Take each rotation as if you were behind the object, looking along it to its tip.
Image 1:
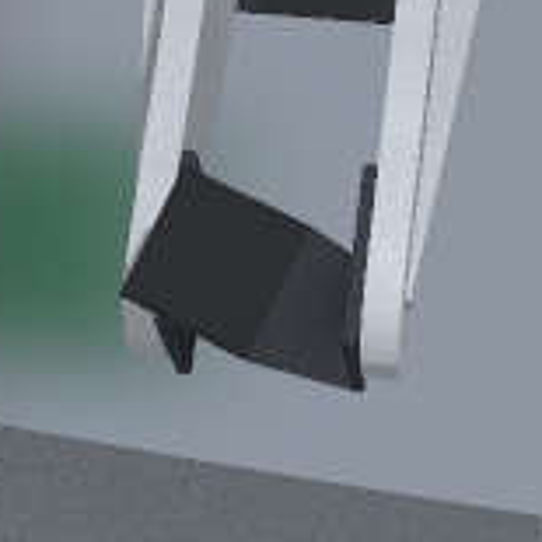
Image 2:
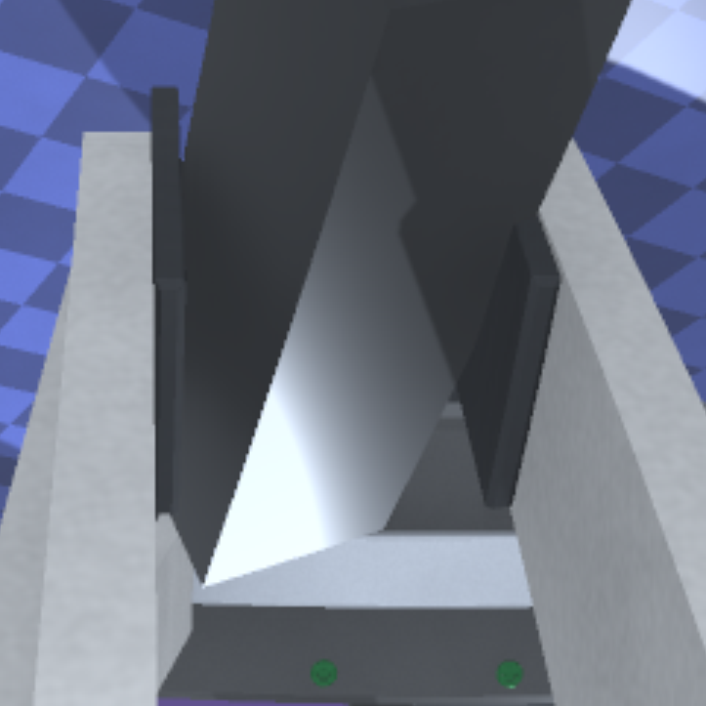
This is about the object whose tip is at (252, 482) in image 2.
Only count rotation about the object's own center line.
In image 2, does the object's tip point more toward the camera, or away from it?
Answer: Away
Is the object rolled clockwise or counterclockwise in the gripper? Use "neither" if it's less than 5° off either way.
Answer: Counterclockwise
